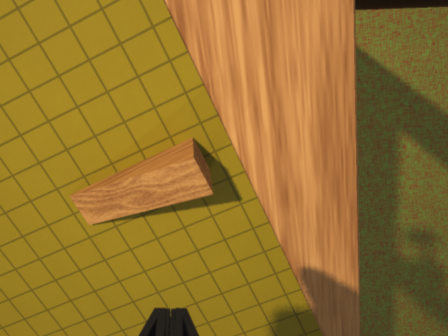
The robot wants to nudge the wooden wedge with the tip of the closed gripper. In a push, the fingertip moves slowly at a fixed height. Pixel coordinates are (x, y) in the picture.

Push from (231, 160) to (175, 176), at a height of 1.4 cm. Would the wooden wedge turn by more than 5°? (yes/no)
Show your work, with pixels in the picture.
In the picture, it goes mostly left.
The center of mass is at (154, 181).
The push's line passes through the center of mass.
Pushing left, through the center of mass, slides it with almost no turn.
Answer: no
